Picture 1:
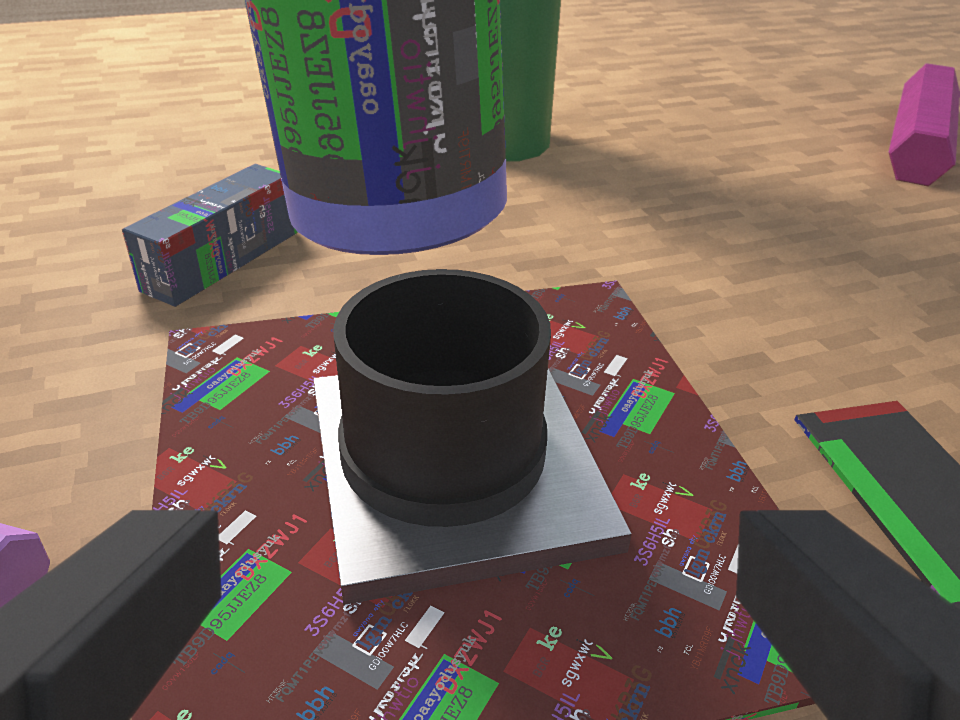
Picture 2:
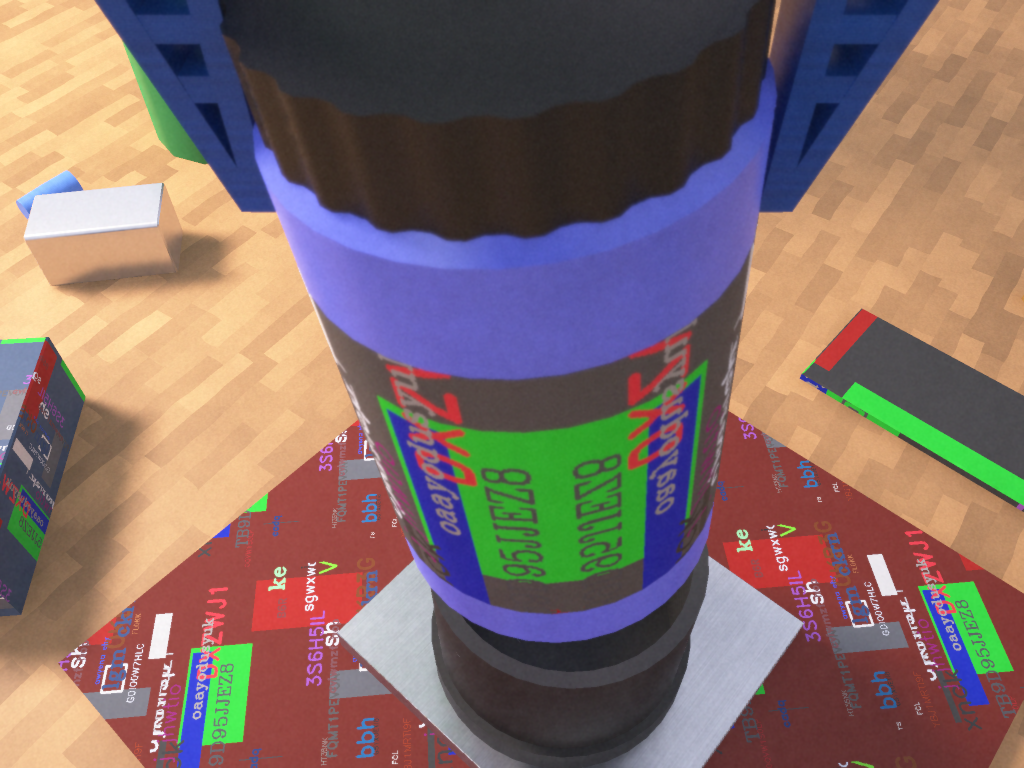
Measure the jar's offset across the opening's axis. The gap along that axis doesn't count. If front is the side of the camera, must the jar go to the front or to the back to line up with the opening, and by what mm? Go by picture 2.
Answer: To the back, 12.6 mm.

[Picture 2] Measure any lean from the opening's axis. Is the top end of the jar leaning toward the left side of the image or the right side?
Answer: Left side

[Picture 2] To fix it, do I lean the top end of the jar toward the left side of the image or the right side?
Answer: Right side

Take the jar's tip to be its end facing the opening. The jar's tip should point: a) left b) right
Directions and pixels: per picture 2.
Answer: a

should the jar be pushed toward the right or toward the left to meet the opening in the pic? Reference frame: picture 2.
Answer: toward the right

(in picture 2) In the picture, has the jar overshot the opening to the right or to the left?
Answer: It has overshot to the left.

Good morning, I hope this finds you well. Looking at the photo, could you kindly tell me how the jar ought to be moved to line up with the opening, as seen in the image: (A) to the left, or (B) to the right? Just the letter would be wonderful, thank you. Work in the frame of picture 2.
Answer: B
